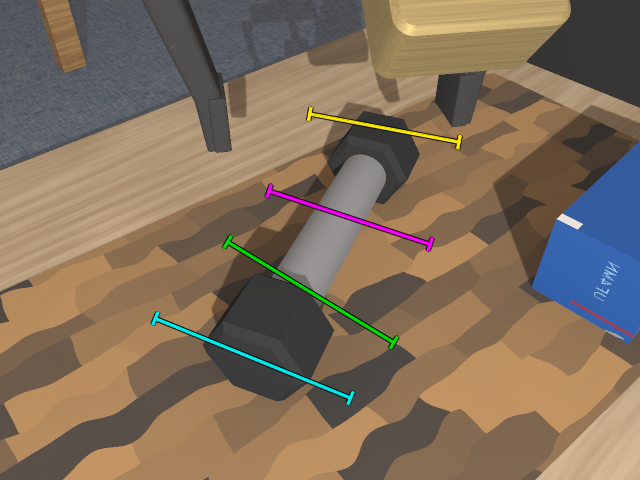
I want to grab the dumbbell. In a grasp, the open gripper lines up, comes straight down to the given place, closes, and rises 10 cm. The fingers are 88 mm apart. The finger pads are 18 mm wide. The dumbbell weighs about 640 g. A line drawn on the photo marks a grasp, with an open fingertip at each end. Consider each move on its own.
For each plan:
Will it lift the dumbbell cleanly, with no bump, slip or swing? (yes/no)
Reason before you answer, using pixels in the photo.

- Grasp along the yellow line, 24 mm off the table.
Open fingertips: (309, 114) and (458, 142)
Way in: clear.
The fingers overlap it by 13 mm from their tips.
They meet a corner or a slope.
That's too steep for friction to hold.
Answer: no

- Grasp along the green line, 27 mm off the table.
Open fingertips: (227, 241) and (393, 342)
Way in: clear.
The fingers overlap it by 11 mm from their tips.
They meet a corner or a slope.
That's too steep for friction to hold.
Answer: no

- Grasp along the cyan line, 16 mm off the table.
Open fingertips: (155, 318) and (350, 398)
Way in: clear.
The fingers overlap it by 24 mm from their tips.
Width at the pads: 44 mm
Once gripped, the pads press on it head-on.
Weight: about 640 g
Center of mass: (330, 233), 77 mm horizontally from the middle of where it's gripped
That's more twist than the pads can resist.
Answer: no
